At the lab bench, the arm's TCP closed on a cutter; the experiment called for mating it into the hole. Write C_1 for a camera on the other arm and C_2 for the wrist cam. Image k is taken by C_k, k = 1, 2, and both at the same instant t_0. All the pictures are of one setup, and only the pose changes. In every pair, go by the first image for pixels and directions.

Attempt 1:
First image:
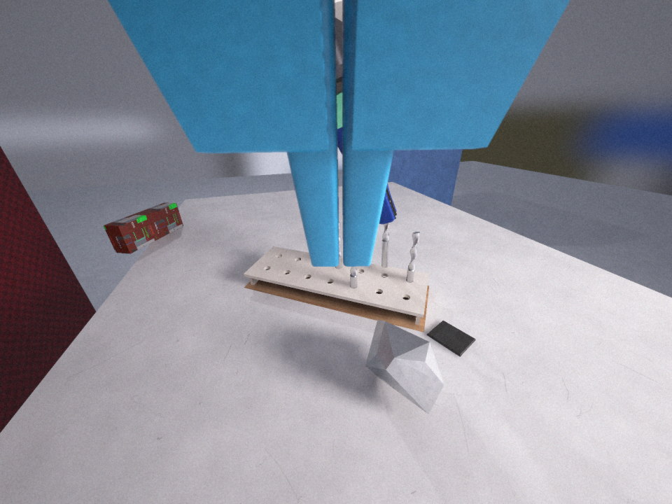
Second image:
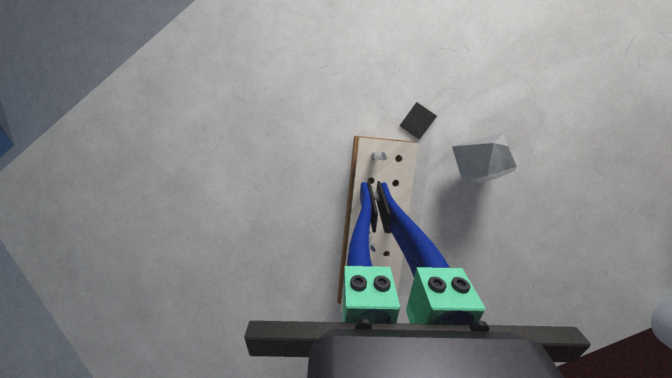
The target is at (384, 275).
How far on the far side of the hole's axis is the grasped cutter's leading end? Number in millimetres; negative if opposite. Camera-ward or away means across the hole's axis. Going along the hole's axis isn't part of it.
7.0
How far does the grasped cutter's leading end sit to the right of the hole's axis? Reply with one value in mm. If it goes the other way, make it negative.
-0.4
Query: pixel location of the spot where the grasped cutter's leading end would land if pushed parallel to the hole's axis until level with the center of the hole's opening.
(384, 271)
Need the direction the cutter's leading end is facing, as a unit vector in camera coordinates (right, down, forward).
[0.08, 0.83, 0.55]

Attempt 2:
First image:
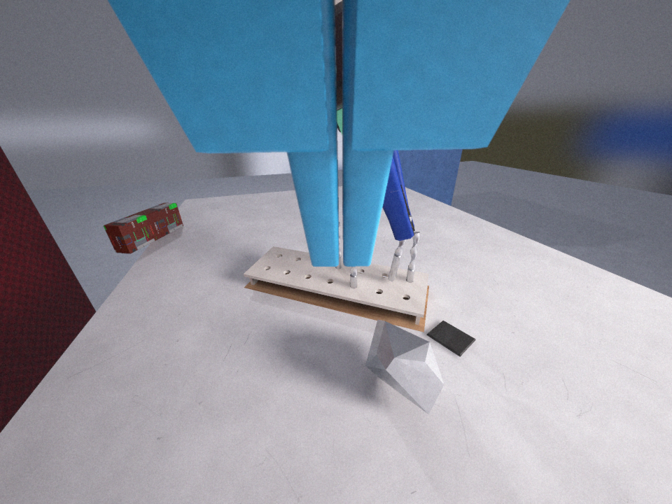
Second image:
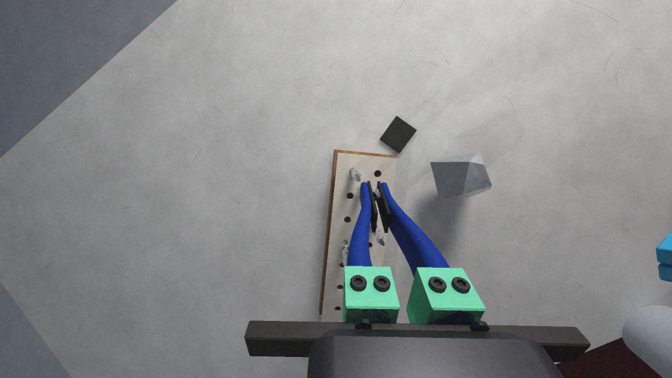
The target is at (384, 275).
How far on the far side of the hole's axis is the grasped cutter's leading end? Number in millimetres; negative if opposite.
-8.6
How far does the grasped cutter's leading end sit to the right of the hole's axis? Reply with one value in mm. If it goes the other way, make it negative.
6.1
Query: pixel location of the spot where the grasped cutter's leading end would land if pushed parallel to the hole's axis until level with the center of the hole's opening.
(390, 282)
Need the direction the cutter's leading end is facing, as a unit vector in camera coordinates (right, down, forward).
[-0.05, 0.77, 0.63]

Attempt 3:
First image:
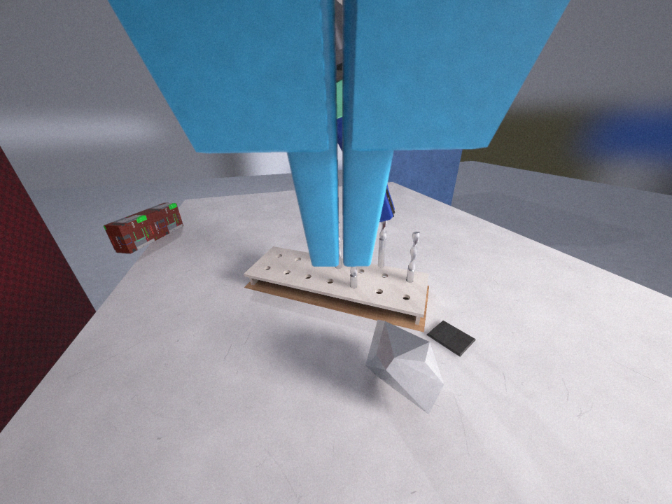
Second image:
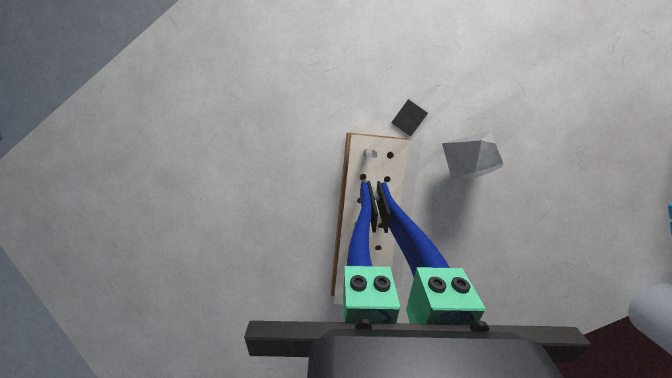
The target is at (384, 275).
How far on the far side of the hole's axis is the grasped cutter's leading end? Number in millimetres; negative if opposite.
0.5
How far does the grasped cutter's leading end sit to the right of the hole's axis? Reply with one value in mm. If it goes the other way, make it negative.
-3.6
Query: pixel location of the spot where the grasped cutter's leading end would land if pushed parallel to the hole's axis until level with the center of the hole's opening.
(380, 274)
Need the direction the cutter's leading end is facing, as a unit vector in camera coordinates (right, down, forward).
[0.05, 0.84, 0.55]

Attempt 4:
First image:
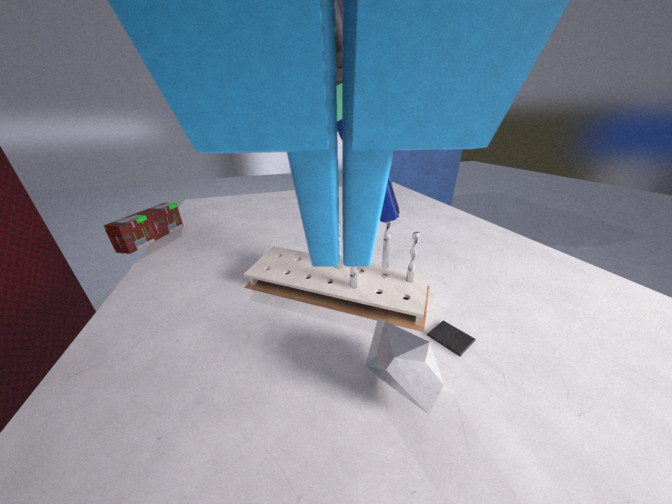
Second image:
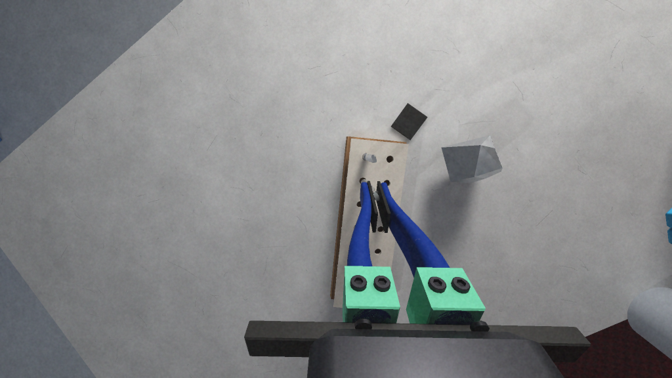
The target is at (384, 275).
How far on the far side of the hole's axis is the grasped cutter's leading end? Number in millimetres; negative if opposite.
0.0
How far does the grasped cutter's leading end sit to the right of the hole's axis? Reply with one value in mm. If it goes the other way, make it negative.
0.0
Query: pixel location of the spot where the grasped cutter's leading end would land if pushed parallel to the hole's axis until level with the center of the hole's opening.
(384, 275)
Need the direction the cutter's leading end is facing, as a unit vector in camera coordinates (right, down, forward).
[0.05, 0.84, 0.55]

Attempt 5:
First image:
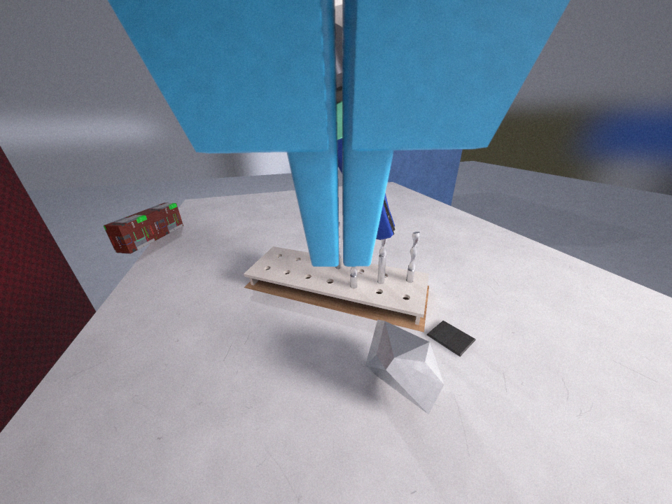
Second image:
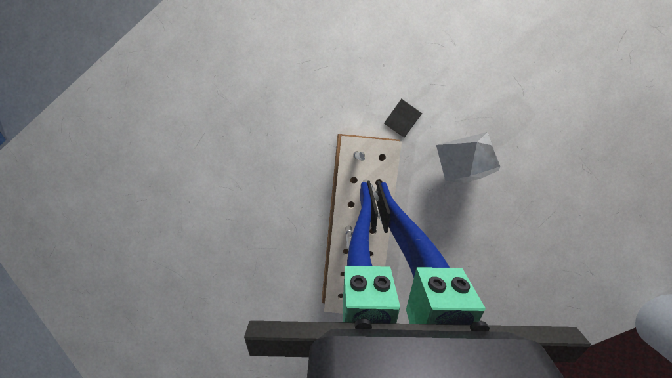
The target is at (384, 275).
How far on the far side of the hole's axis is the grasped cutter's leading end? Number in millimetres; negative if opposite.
-10.4
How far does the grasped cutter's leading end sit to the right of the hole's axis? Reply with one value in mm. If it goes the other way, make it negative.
-2.8
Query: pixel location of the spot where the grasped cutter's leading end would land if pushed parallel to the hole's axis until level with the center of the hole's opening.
(380, 282)
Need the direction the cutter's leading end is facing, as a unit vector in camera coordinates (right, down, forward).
[0.04, 0.84, 0.54]

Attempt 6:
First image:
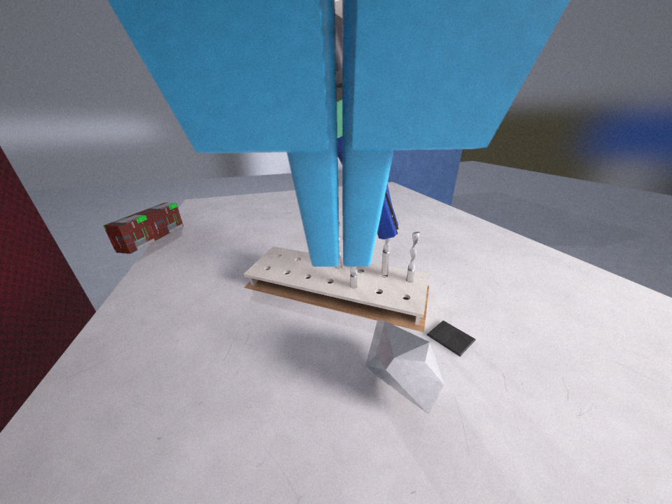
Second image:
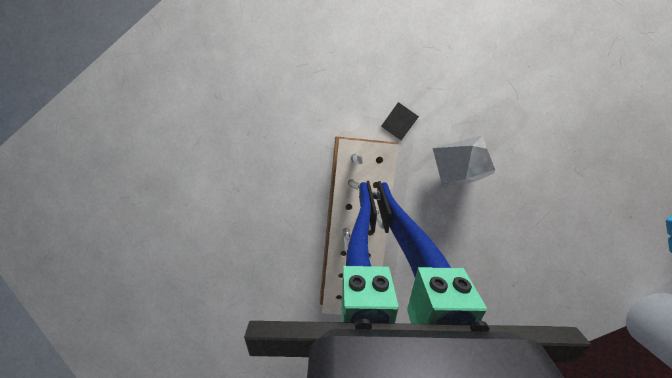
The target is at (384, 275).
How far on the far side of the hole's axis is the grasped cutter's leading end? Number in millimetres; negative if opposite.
0.1
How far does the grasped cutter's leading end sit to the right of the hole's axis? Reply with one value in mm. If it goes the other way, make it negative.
0.1
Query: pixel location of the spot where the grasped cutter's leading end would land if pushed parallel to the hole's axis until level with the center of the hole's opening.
(384, 275)
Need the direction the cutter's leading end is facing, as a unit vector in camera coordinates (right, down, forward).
[0.09, 0.71, 0.70]
